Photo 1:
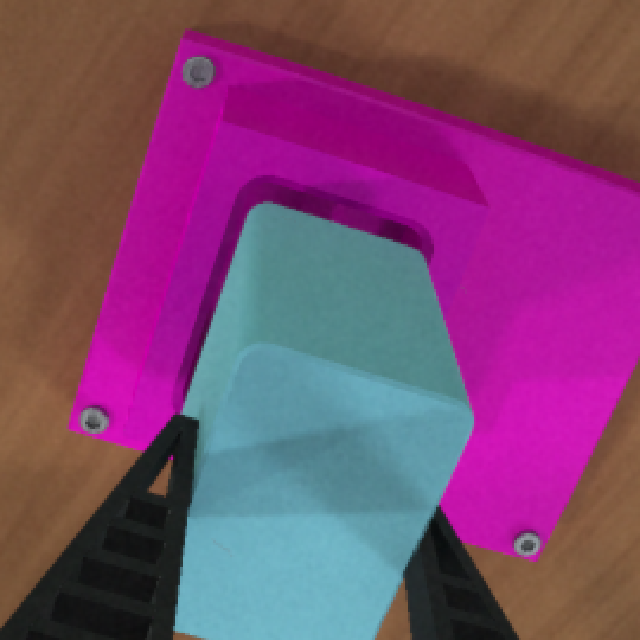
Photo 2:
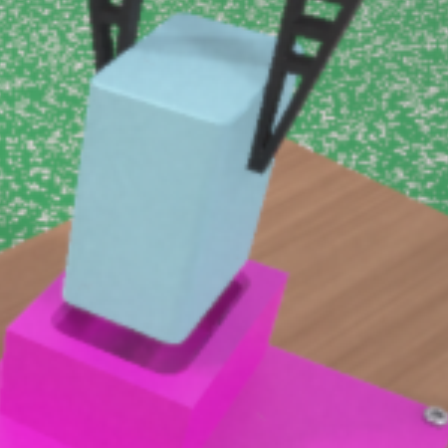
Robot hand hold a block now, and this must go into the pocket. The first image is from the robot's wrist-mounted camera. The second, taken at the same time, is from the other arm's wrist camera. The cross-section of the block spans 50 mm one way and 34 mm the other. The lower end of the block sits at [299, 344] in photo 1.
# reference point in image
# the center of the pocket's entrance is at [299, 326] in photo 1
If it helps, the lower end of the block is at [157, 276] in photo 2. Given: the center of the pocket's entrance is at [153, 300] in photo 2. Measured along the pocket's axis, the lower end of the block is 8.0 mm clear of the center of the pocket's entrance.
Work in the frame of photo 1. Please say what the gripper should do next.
It's lined up and straight, so guide it straight in.

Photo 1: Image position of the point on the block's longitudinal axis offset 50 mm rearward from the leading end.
[303, 483]

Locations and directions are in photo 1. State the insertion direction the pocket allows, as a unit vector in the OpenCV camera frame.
[0.04, -0.42, 0.91]

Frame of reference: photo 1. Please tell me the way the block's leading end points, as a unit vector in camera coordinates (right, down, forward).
[0.03, -0.42, 0.90]

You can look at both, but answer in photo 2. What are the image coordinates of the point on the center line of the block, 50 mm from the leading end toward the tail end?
[192, 106]

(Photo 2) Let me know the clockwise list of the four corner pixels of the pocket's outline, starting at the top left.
[135, 237], [247, 277], [173, 374], [52, 324]

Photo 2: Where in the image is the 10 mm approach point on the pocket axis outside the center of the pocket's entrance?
[158, 270]

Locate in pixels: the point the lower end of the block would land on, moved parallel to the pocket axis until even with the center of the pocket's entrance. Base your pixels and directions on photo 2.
[152, 300]

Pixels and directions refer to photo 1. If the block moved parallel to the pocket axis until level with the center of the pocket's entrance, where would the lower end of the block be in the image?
[298, 327]
